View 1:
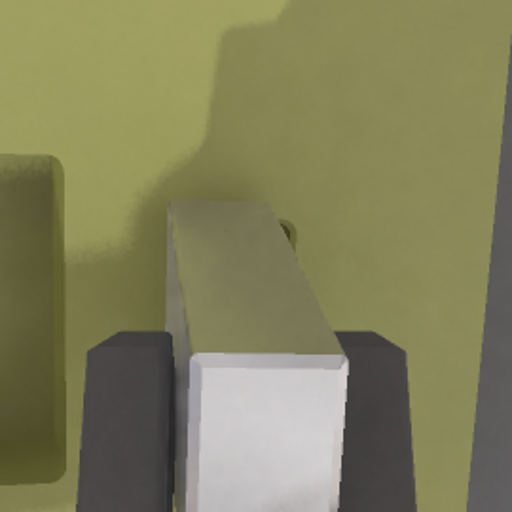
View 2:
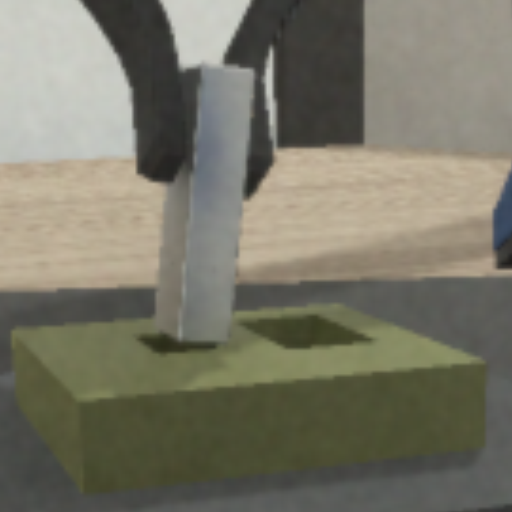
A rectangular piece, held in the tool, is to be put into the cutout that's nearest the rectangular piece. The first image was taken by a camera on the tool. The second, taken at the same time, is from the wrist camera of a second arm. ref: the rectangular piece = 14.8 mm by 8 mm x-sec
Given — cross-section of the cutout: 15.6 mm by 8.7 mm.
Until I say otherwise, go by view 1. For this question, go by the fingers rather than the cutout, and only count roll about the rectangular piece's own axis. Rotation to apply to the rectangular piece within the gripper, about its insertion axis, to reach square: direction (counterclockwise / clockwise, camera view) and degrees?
counterclockwise, 2.4°
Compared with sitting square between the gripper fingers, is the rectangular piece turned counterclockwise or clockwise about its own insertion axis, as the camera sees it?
Clockwise
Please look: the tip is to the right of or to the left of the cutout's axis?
left
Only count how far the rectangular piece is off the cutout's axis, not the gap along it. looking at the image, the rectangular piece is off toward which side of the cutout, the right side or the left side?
the left side
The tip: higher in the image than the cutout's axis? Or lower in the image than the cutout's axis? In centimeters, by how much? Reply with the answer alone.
0.3 cm higher
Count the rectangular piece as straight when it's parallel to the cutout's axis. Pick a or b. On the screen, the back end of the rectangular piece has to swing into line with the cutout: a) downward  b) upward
b
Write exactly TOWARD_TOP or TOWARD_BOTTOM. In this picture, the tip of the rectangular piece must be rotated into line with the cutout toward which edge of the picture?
TOWARD_BOTTOM
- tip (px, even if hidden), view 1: (216,292)
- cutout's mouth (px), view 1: (234,321)
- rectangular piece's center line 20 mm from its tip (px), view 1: (235,373)
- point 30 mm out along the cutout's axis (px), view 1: (344,446)
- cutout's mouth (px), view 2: (174,342)
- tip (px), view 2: (190,338)
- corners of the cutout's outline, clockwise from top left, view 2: (134,335), (188,331), (216,348), (160,353)
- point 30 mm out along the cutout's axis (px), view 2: (166,139)
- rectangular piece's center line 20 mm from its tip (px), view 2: (202,204)
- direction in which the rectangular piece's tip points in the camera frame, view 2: [-0.10, 0.97, 0.23]
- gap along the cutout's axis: 0.1 cm
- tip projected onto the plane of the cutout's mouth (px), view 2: (190,344)
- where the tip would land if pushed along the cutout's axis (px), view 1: (214,289)
